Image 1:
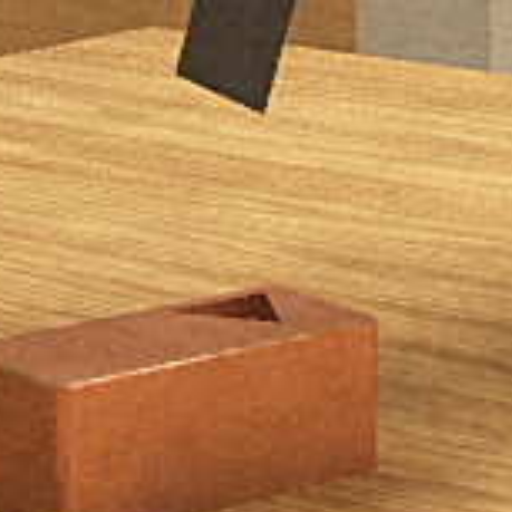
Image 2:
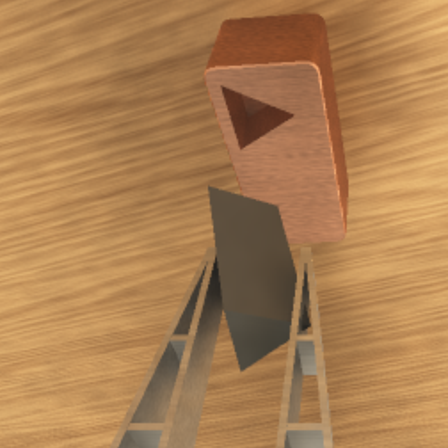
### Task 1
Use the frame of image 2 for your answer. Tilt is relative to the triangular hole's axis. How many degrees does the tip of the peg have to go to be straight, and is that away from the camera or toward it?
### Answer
13°, toward the camera
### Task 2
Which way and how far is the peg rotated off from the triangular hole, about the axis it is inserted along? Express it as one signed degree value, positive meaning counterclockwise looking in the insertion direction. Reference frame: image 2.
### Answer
-4°
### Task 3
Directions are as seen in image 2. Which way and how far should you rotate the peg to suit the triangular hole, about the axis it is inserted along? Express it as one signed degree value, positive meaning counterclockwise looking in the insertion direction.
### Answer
+4°
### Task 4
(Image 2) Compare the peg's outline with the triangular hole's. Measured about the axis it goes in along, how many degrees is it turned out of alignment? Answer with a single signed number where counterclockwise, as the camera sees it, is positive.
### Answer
-4 degrees
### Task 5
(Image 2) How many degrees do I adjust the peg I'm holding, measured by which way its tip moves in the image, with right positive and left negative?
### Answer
12°
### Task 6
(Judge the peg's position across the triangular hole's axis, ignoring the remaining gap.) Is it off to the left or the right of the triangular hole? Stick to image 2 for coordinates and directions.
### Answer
right
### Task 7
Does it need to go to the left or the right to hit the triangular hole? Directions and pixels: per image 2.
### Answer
left
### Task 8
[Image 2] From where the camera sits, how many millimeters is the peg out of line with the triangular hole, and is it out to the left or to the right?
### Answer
1.9 mm, to the right
